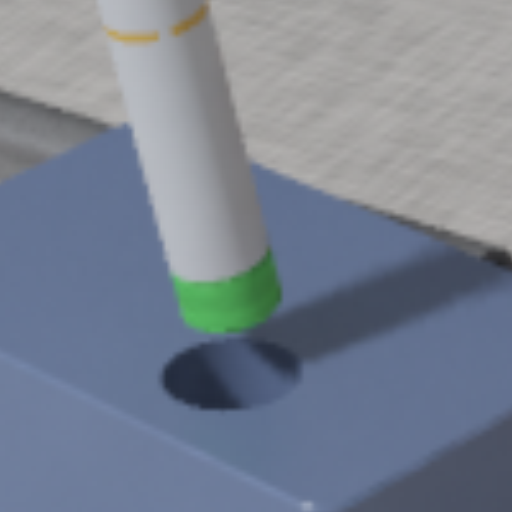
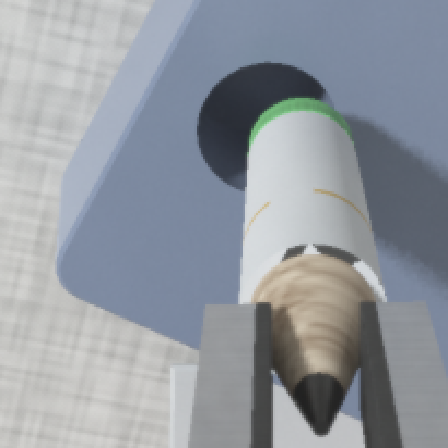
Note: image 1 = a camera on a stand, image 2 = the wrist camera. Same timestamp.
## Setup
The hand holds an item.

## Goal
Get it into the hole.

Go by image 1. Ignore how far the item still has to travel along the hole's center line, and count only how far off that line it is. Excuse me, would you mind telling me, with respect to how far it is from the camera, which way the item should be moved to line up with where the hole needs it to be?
Nearer the camera
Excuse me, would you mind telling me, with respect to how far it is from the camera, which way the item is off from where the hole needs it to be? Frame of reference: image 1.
Too far from the camera
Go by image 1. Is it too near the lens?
No
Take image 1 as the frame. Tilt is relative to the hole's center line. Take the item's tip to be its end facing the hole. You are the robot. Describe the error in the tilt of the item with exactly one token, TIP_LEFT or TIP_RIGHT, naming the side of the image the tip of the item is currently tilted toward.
TIP_RIGHT
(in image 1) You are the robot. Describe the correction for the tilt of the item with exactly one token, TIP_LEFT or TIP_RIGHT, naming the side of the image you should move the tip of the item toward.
TIP_LEFT
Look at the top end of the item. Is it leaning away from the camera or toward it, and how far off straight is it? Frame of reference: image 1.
Toward the camera, 3 degrees
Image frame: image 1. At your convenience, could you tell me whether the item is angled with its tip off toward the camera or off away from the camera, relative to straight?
Away
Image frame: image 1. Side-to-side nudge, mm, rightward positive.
-0.8 mm
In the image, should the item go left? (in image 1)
Yes
